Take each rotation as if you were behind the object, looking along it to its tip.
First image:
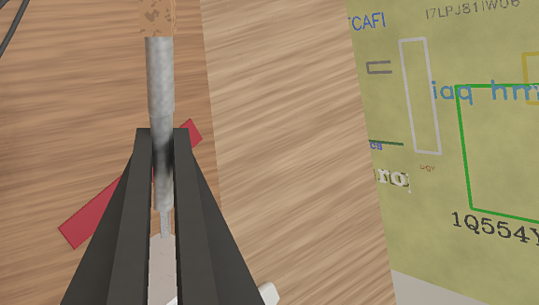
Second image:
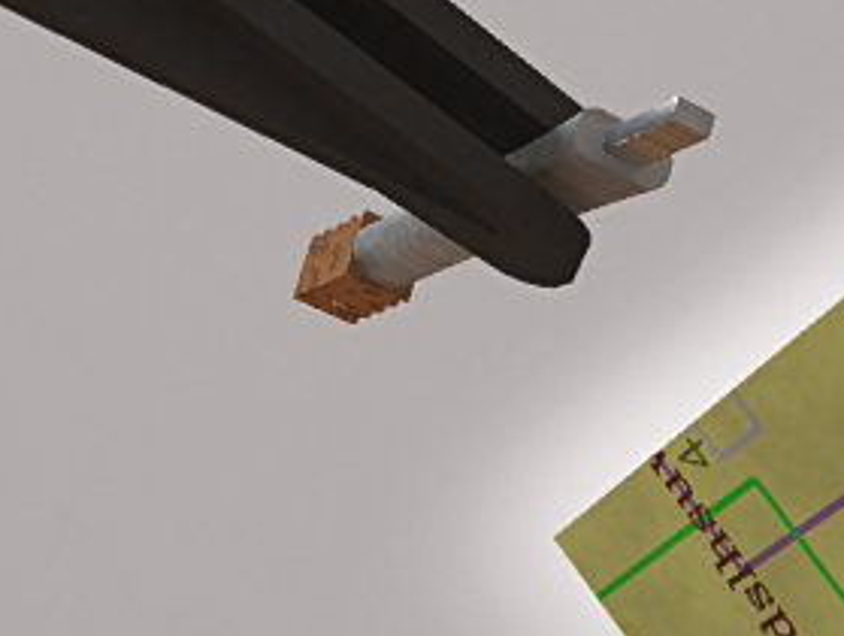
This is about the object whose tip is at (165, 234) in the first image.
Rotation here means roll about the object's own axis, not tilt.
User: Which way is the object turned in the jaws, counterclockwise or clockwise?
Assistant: clockwise
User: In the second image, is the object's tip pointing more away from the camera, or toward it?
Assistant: toward
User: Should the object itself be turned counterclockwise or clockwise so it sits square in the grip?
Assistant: counterclockwise
